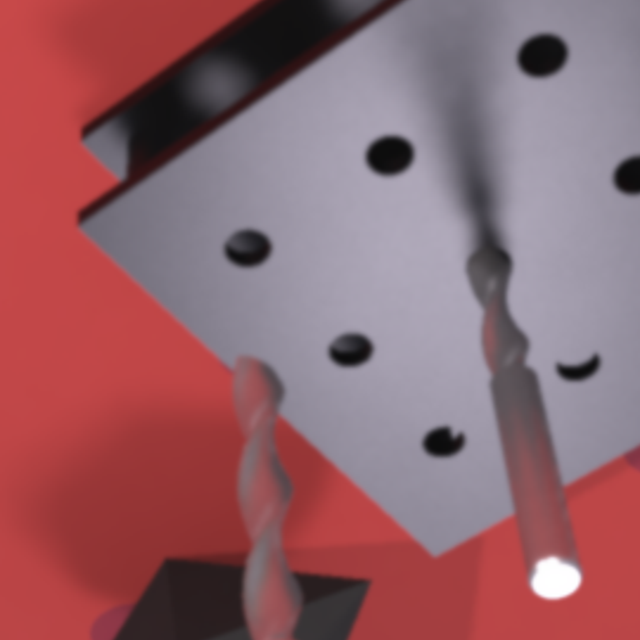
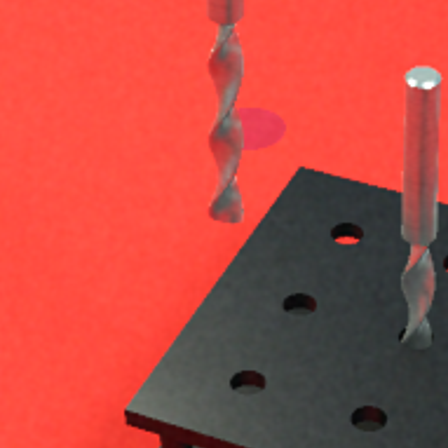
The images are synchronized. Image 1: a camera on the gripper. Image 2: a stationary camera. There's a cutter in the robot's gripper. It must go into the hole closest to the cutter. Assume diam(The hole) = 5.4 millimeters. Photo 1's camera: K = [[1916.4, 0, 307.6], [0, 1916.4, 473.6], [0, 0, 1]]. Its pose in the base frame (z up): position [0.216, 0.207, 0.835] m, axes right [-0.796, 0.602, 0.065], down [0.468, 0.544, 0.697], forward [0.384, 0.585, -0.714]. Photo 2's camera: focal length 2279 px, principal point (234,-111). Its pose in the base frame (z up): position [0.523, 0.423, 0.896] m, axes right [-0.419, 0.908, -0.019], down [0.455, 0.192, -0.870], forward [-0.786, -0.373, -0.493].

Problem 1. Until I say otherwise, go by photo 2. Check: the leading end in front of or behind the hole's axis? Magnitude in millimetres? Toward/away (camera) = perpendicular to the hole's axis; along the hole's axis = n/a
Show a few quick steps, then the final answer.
Photo 2: leading end at (225,217), hole at (248,382)
Photo 1: leading end at (257,369), hole at (248,248)
Let g be the gap along the axis, d the offset away from photo 2's camera, and s the offset to the right in photo 2
s ≈ -2.7 mm
In photo 2 it looks 23.2 mm out along the axis: 0.75 g + 0.67 d = 23.2
In photo 1 it looks 11.7 mm out along the axis: 0.61 g - 0.69 d + 0.39 s = 11.7
Solving: g = 26.5 mm, d = 5.0 mm
So: behind, 5.0 mm
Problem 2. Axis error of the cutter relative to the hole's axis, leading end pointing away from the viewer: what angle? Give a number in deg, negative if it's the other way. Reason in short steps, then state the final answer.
If it were straight, the cutter would be seen about 52° from end-on
It's seen about 50° from end-on
Its rear end leans 52 - 50 = 2° toward the viewer, so its leading end points away from the viewer
So: +2
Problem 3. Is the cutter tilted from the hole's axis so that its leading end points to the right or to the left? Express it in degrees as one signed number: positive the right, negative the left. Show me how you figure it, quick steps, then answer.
Leading end at (225,217)
30 mm back along its center line: (225,47)
If it were straight, that would be at (220,43)
The difference has a component of 4.6 px to the right
At about 7.29 px/mm, that's 4.6 / 7.29 = 0.6 mm
Its rear end leans asin(0.6 / 30) = 1° that way, so its leading end points to the left
So: -1
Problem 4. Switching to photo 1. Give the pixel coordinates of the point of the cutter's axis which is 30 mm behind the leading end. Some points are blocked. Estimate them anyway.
(273,606)
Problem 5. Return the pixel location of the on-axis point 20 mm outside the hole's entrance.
(256,368)
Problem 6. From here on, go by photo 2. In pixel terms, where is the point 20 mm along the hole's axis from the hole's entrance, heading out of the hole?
(245,276)
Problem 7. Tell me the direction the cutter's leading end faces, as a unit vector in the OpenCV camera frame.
[0.00, 0.85, 0.53]
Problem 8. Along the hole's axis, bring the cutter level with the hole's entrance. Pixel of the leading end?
(229,359)
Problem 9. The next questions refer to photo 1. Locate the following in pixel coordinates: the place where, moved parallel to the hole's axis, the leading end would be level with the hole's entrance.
(245,206)
